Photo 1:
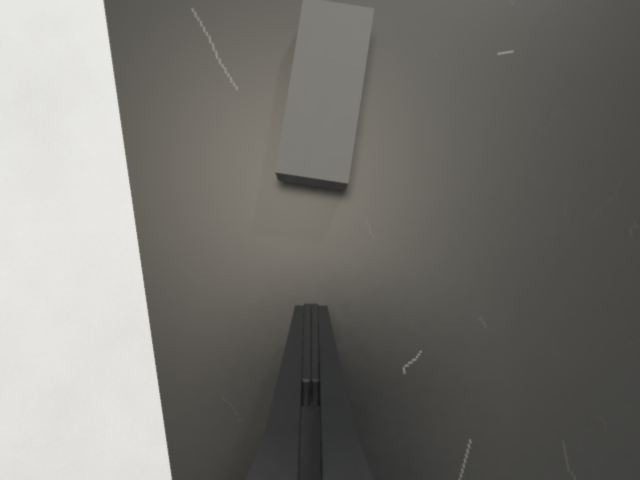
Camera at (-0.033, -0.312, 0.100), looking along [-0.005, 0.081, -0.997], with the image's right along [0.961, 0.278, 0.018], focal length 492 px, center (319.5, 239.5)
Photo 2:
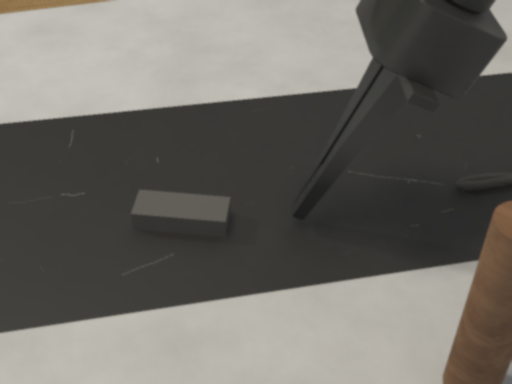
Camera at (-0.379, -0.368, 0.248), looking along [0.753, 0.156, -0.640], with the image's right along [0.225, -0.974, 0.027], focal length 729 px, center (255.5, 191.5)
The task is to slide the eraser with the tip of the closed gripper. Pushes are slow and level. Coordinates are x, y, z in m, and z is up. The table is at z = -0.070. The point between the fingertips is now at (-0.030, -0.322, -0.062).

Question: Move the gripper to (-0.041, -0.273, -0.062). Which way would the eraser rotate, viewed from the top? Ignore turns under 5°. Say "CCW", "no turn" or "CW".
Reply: no turn

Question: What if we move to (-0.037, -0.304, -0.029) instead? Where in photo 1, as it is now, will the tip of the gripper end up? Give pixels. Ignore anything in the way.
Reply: (304, 249)

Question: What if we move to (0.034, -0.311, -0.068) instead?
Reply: (501, 333)
